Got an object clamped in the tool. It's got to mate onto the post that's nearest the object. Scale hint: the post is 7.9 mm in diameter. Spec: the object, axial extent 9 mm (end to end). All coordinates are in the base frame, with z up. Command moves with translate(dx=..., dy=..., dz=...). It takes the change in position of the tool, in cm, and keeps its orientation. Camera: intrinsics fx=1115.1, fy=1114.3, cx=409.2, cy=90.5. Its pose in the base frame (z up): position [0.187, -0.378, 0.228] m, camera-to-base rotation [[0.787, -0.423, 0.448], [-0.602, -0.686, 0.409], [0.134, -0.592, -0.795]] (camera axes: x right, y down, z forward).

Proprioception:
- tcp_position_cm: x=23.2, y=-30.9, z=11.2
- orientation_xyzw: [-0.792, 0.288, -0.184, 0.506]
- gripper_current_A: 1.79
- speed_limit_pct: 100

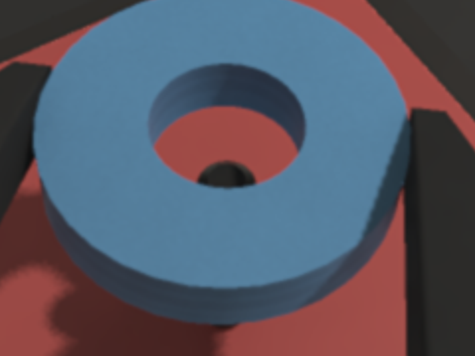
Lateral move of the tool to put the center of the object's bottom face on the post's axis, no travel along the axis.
translate(dx=0.1, dy=0.1, dz=0.0)
